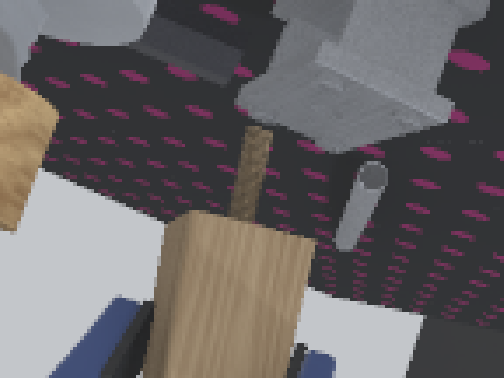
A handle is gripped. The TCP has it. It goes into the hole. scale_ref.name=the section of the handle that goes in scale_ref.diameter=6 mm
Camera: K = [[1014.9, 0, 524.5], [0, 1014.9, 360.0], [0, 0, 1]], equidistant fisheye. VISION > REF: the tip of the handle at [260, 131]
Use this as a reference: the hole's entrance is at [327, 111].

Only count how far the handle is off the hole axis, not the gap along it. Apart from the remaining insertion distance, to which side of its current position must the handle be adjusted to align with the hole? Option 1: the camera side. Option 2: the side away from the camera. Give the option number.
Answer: 1
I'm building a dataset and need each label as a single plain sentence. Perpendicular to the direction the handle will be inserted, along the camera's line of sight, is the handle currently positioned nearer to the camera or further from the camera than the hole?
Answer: It is positioned further from the camera.
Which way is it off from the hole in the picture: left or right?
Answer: Left
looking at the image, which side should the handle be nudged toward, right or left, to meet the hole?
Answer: right
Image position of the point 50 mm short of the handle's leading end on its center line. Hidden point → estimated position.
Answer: [212, 367]
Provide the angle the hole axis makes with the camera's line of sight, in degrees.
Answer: 74°
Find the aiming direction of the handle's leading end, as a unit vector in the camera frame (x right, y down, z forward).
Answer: [0.16, -0.98, 0.09]
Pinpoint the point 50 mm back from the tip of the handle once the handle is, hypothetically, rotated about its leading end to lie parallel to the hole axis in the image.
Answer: [180, 359]
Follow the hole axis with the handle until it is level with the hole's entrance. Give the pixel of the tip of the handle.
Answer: [266, 113]
